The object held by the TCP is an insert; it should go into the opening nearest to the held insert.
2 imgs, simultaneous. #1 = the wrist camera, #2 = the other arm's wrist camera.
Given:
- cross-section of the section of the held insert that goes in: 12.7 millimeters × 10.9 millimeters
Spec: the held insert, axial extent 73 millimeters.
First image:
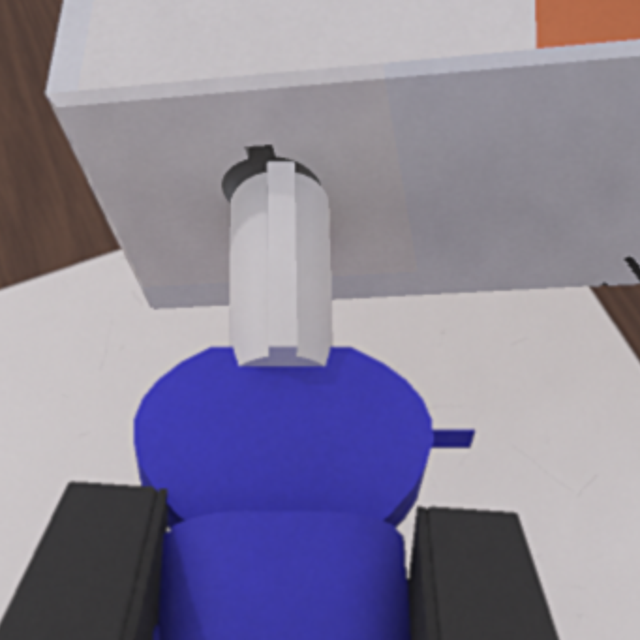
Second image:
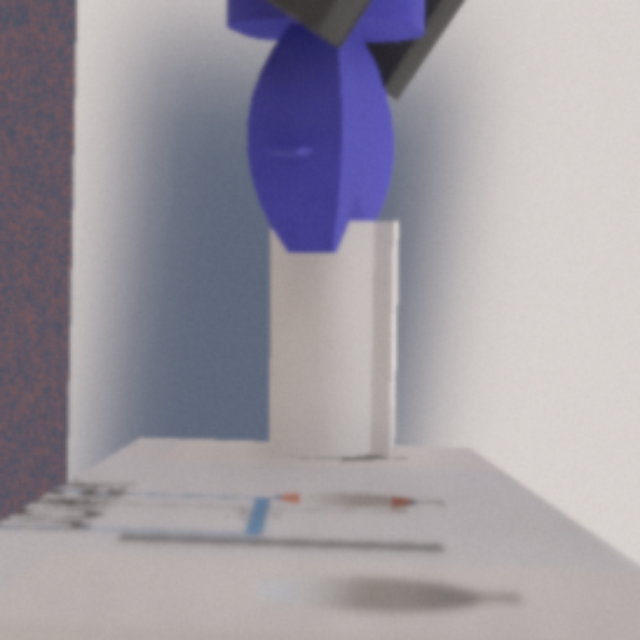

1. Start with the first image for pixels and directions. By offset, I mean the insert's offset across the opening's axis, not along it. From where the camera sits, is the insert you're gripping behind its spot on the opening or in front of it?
Behind

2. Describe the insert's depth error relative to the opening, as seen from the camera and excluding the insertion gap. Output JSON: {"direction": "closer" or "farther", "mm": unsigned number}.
{"direction": "farther", "mm": 1.3}

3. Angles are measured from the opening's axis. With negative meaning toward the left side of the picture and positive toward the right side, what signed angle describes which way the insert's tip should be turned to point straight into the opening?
+4°

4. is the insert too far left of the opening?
no

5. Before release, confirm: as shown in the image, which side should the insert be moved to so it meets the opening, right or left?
Left

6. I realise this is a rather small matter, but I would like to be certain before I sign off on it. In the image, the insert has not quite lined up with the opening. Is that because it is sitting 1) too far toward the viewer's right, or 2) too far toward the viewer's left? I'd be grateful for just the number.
1

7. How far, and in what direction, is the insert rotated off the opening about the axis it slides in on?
12 degrees clockwise

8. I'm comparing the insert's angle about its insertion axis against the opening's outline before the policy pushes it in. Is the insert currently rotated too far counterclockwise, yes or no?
No.

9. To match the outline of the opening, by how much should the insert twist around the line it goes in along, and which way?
Anticlockwise, 12°.
